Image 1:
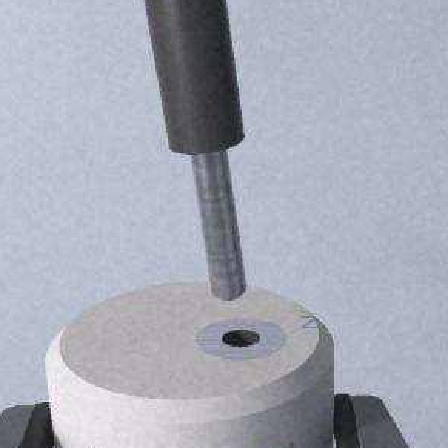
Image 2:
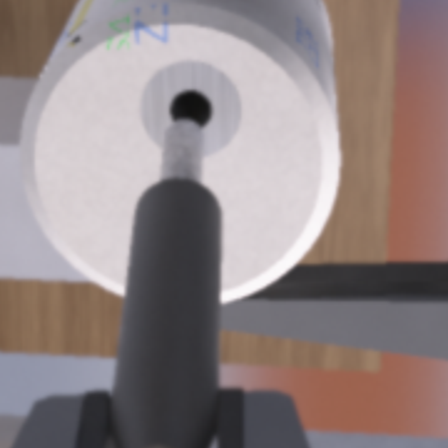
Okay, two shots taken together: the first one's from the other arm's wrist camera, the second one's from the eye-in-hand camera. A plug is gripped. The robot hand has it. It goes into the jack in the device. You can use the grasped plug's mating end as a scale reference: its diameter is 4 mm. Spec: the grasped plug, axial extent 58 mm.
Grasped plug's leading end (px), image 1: [230, 294]
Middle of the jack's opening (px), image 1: [241, 338]
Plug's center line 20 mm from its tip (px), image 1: [204, 122]
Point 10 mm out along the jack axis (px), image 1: [238, 257]
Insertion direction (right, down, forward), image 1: [0.03, 0.90, 0.43]
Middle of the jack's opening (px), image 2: [191, 110]
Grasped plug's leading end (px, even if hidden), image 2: [184, 136]
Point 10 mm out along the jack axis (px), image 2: [184, 141]
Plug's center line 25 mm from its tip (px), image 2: [175, 253]
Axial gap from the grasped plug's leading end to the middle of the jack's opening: 5.3 mm
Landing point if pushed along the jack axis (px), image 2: [187, 120]
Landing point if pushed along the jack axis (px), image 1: [231, 337]
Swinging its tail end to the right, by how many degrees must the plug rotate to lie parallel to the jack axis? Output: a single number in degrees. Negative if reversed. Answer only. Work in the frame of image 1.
+6
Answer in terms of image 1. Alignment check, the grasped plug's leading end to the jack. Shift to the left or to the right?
Right
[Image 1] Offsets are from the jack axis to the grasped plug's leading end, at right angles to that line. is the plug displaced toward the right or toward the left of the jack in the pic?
toward the left
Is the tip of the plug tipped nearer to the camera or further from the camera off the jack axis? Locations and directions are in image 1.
Further
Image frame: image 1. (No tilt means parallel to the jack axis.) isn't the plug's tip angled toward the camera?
no
